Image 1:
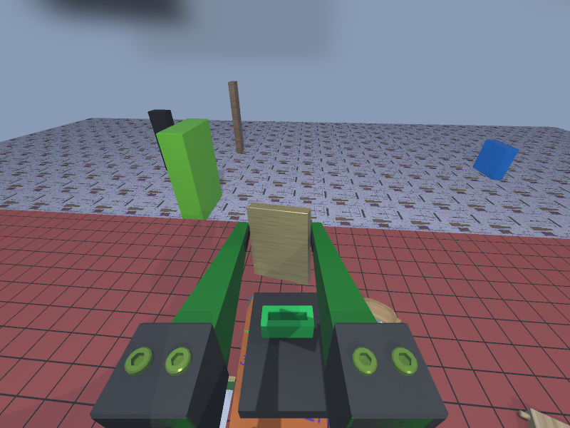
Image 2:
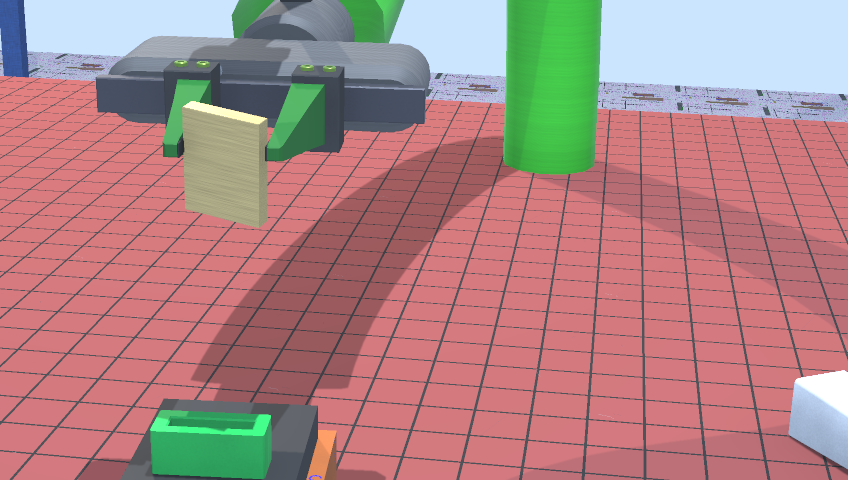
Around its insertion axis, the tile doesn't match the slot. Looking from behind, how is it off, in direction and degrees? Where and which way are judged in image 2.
Clockwise by 19°
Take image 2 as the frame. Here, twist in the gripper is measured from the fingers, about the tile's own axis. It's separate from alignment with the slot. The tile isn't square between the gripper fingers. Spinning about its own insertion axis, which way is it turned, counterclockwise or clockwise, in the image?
clockwise
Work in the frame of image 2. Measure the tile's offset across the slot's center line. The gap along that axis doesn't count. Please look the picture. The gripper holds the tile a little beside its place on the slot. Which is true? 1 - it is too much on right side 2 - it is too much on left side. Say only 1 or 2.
1
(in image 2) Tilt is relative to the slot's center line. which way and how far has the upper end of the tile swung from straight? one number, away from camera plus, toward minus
-10°
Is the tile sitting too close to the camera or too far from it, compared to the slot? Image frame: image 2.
Too far
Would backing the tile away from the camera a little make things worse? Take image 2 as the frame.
Yes
